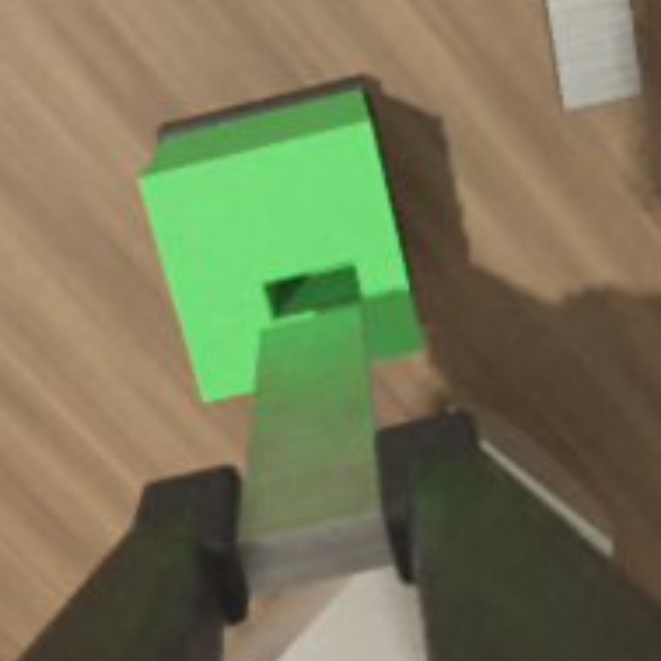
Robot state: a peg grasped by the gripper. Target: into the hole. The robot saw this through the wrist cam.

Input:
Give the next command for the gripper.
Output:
It's lined up and straight, so guide it straight in.
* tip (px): (314, 336)
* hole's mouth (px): (313, 292)
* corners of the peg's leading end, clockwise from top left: (259, 329), (358, 305), (368, 344), (270, 367)
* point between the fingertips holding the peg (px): (313, 481)
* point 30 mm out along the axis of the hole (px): (314, 354)
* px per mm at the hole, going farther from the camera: 6.6
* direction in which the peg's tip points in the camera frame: [-0.01, -0.36, 0.93]
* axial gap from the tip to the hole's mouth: 0.0228 m
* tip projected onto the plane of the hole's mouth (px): (313, 291)
